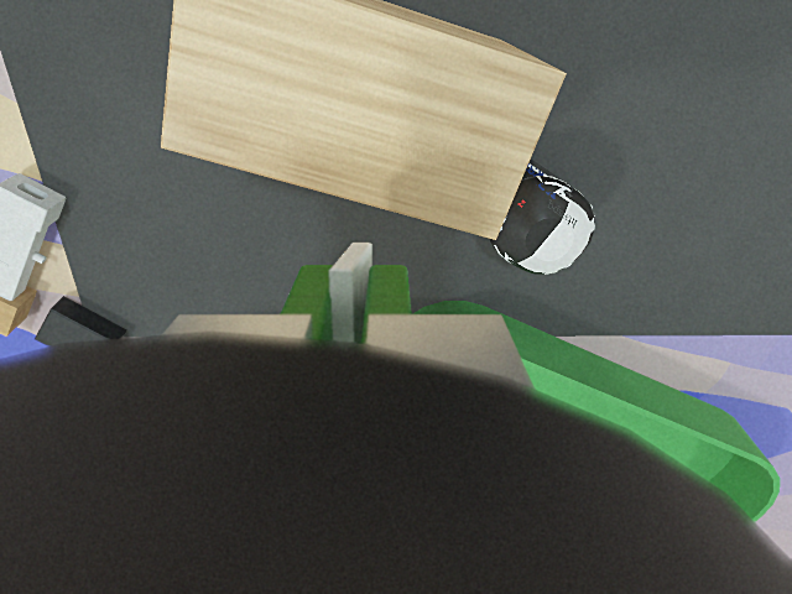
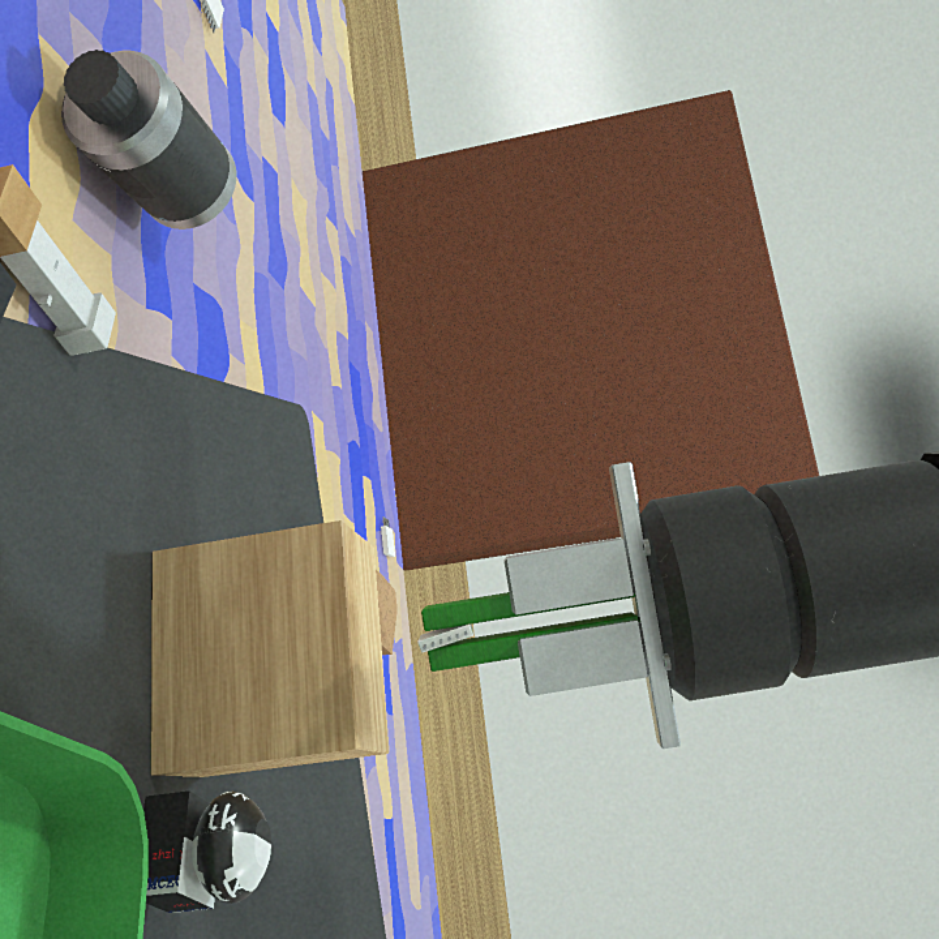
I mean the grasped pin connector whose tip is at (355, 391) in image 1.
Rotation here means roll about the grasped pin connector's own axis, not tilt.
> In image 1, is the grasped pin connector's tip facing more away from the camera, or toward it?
away
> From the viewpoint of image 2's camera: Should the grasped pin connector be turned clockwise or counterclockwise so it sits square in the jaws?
clockwise
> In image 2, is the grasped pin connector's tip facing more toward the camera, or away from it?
toward
